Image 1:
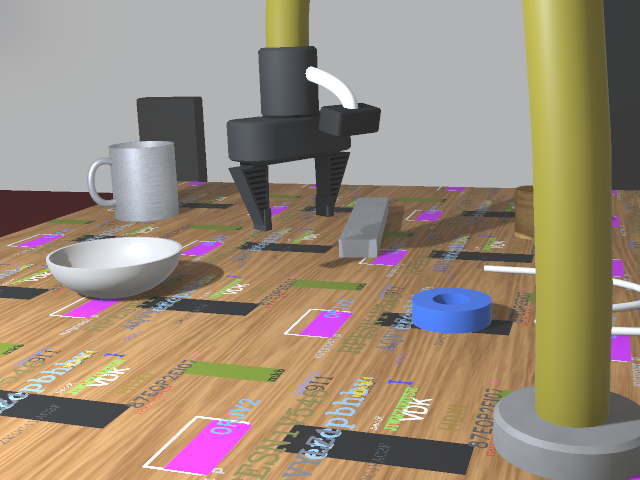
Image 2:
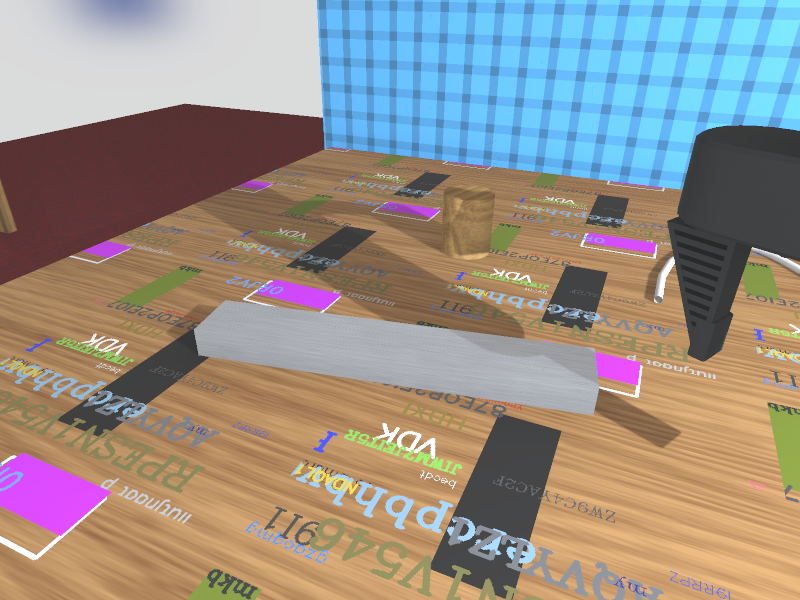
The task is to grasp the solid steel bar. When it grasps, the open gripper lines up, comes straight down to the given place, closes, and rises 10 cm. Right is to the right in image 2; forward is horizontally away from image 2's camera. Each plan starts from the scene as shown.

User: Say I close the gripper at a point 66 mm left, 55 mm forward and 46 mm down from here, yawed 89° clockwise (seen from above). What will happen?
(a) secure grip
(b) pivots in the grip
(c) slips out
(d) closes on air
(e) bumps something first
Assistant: c

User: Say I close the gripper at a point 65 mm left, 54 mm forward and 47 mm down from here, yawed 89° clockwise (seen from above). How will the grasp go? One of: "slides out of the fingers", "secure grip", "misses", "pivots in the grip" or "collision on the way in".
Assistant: slides out of the fingers

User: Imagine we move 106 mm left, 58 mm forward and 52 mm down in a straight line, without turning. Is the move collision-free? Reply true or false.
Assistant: false

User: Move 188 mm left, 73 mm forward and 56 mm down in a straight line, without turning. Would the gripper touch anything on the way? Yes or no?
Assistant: Yes
